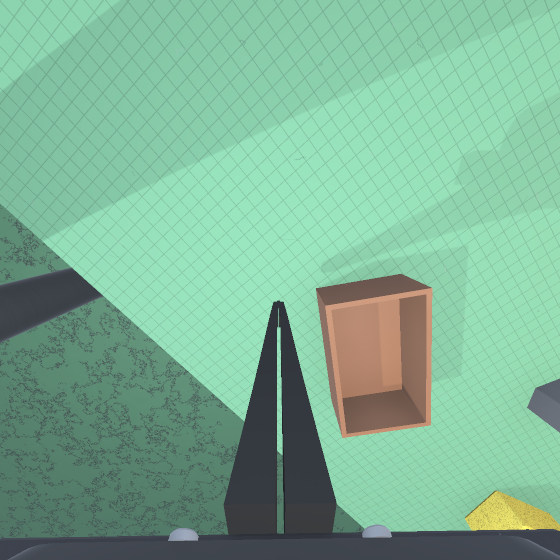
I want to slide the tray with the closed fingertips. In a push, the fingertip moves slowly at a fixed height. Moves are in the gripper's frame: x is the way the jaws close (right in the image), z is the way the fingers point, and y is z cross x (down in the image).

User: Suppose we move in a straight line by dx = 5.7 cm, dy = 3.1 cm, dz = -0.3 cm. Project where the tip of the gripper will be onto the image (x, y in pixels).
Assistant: [352, 342]

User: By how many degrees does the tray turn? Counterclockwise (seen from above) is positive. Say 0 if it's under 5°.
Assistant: -11
